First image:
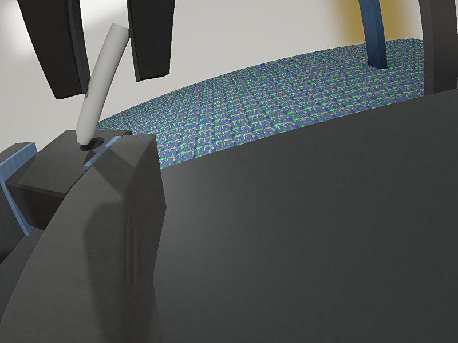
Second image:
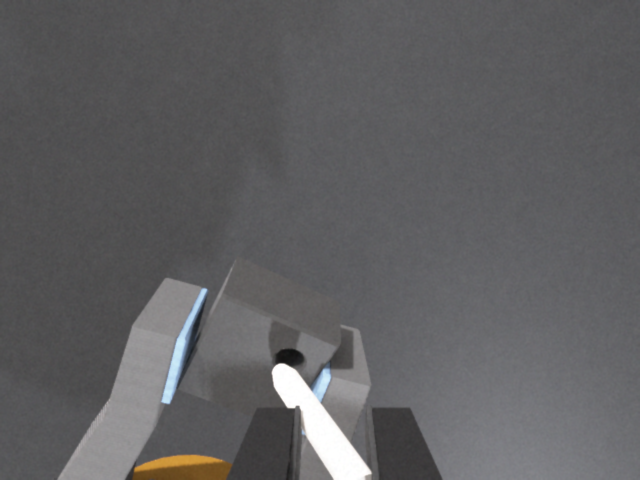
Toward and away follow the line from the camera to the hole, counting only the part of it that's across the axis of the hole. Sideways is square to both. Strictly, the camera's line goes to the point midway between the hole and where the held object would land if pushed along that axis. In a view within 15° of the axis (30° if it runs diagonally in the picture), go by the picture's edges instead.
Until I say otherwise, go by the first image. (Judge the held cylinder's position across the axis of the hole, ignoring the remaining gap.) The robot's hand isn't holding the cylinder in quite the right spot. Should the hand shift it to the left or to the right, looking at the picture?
It should shift it to the right.

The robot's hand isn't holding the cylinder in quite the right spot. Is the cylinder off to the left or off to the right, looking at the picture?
It's off to the left.

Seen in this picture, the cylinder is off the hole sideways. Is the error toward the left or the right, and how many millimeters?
Toward the left, 2 mm

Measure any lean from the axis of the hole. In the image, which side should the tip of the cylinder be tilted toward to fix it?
Right
